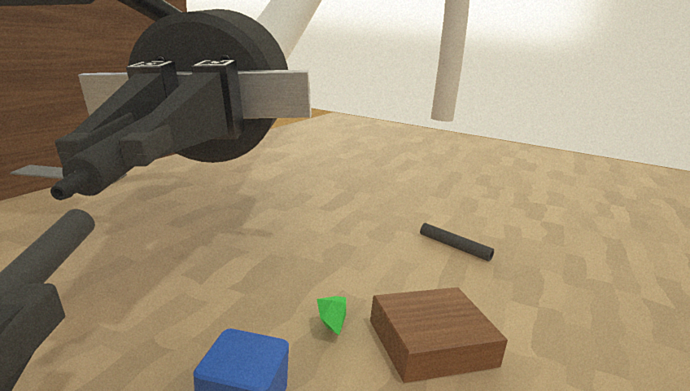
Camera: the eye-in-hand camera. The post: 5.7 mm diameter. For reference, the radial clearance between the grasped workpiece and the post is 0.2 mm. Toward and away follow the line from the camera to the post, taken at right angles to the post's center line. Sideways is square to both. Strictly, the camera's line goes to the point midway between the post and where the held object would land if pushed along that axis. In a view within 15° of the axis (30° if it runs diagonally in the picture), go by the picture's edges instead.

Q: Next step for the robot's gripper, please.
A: Tilt the grasped workpiece's rear end 4° toward the top of the picture, pivoting on its leading end. Shift the grasped workpiece 9.8 mm toward the top of the picture. Then push it straight on.
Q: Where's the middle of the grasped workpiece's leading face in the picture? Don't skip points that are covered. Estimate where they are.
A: (80, 221)
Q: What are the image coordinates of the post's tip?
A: (58, 193)
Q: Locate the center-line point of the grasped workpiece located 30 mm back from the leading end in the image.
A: (12, 287)
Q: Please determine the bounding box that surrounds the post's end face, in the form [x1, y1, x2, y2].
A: [50, 186, 65, 200]
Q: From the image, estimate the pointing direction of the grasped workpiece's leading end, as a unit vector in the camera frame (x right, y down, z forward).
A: [-0.02, -0.46, 0.89]
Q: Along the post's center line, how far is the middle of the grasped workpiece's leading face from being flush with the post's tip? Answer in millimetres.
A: 1.7 mm
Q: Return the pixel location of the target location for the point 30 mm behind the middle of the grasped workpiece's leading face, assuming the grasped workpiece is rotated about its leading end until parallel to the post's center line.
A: (2, 283)
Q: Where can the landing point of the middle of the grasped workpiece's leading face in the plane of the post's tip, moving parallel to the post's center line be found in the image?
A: (83, 218)
